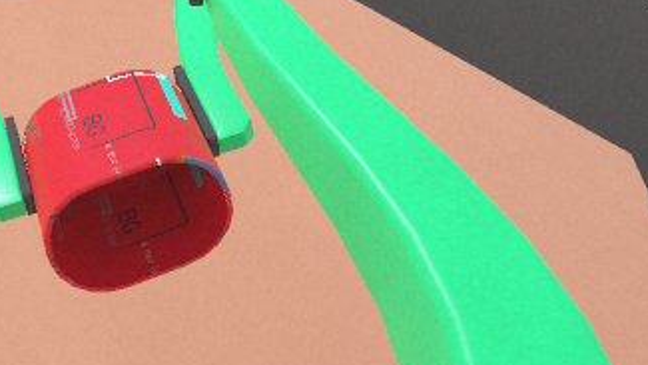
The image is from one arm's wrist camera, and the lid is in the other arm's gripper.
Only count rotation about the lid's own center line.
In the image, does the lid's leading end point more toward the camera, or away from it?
toward
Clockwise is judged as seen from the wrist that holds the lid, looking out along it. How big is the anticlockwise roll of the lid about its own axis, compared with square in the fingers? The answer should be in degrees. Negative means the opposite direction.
-5
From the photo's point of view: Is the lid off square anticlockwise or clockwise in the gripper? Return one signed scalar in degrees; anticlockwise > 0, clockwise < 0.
5
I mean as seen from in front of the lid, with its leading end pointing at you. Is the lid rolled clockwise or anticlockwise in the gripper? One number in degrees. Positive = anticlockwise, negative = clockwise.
5
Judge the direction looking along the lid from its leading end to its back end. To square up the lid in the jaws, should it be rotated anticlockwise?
no
